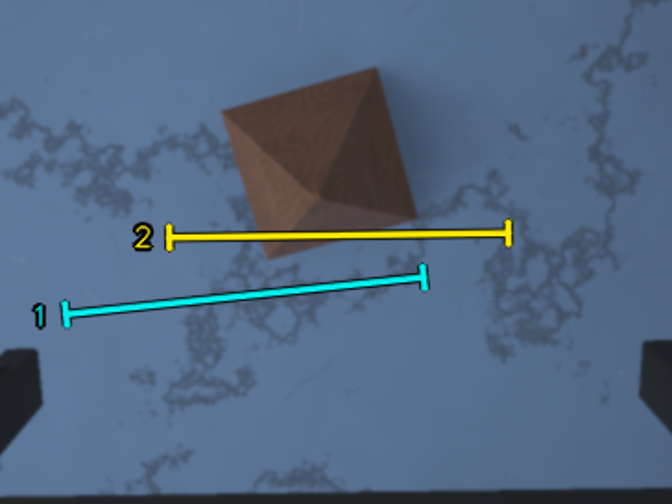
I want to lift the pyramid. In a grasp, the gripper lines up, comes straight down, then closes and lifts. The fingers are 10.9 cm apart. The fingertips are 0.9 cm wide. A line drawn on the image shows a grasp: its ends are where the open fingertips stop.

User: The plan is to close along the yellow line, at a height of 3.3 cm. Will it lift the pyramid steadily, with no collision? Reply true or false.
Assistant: false
